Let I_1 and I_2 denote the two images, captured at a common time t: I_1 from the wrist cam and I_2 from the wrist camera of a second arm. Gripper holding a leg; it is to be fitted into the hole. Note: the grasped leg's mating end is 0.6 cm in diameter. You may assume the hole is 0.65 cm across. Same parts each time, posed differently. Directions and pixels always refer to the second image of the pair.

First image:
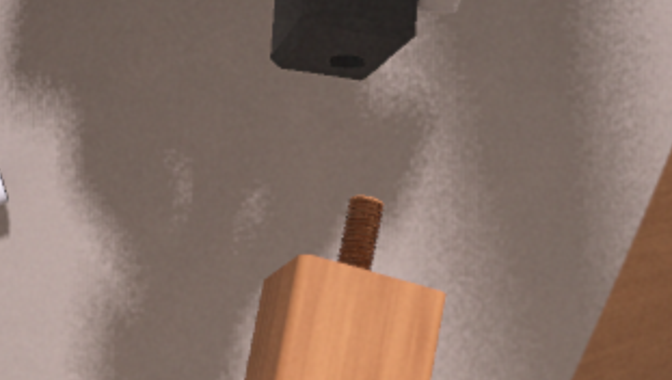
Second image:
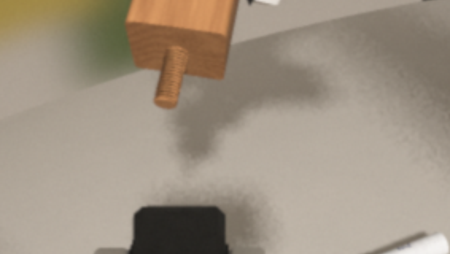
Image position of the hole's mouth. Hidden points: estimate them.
[172, 222]

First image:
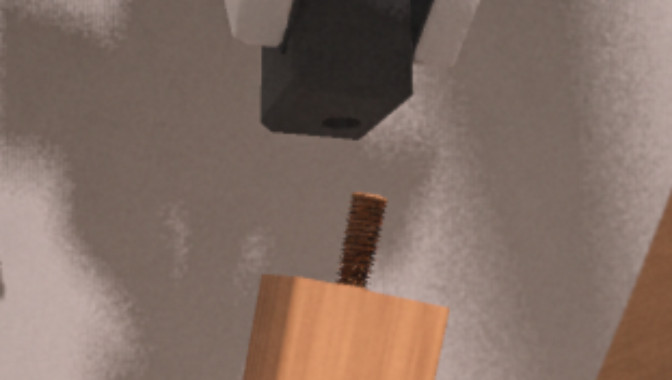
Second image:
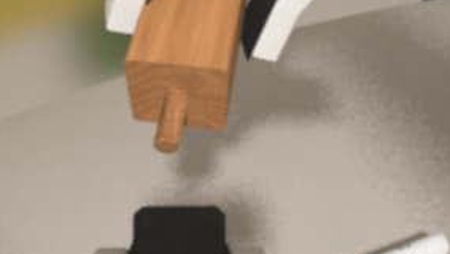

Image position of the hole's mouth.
[172, 222]
